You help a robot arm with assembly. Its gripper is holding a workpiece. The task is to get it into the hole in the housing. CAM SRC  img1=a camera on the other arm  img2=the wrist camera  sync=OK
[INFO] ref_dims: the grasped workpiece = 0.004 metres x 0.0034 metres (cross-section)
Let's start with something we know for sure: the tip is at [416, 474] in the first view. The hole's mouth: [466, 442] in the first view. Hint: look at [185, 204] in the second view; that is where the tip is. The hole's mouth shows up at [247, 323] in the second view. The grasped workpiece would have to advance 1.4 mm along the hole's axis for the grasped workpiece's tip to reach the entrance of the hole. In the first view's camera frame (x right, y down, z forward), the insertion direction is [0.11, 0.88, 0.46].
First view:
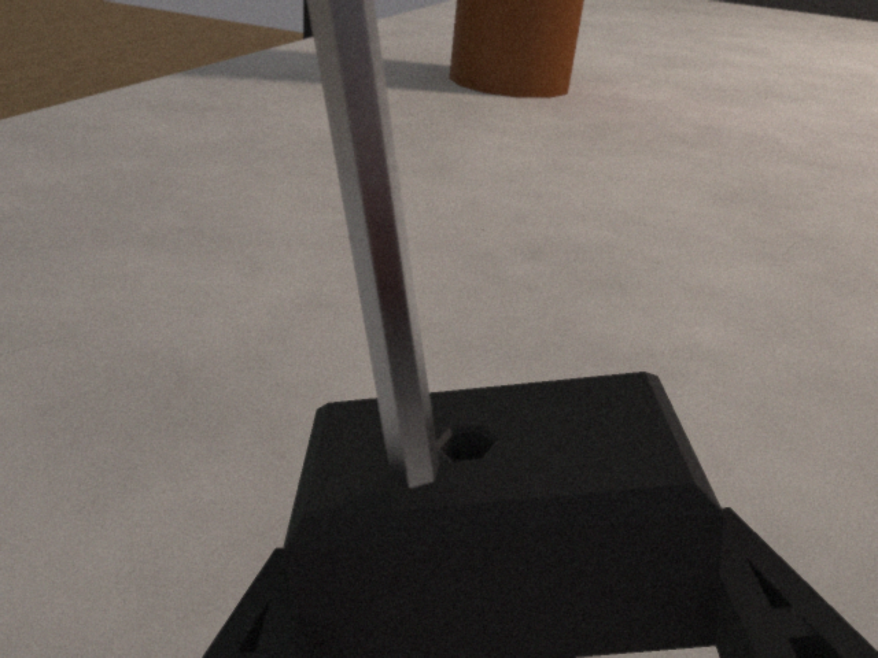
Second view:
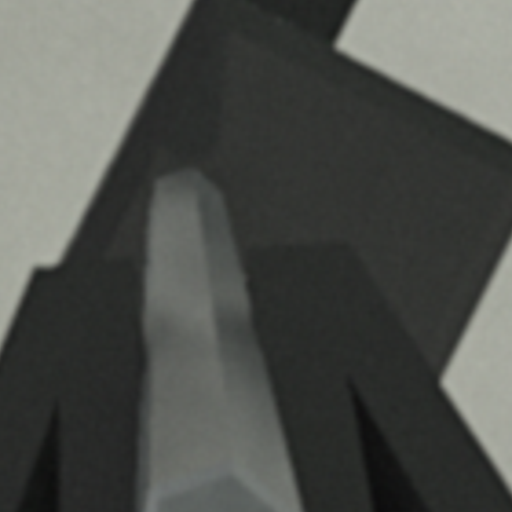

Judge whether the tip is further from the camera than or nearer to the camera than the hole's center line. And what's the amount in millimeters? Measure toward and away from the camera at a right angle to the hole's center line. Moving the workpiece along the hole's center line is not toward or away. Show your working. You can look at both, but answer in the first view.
Tip at [416, 474], hole at [466, 442]
Gap along the axis ≈ 1.4 mm
Pushed straight in, it lands at [418, 488]
Its miss has a component of 39.1 px nearer to the camera
Scale that way ≈ 7.3 px/mm
Offset = 39.1 / 7.3 = 5.4 mm
=> 5.4 mm nearer

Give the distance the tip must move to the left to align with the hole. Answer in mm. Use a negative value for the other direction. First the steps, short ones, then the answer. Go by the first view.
Tip at [416, 474], hole at [466, 442]
Gap along the axis ≈ 1.4 mm
Pushed straight in, it lands at [418, 488]
Its miss has a component of 53.6 px to the left
Scale that way ≈ 12.02 px/mm
Offset = 53.6 / 12.02 = 4.5 mm
=> -4.5

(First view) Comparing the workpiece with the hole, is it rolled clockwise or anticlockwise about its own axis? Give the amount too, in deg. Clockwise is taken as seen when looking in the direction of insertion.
17° anticlockwise
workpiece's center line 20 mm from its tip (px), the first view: [378, 239]
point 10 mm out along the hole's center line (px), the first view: [453, 341]
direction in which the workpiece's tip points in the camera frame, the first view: [0.11, 0.88, 0.46]
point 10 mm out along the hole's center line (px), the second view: [255, 360]
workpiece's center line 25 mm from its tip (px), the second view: [192, 278]
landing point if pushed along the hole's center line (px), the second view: [185, 201]
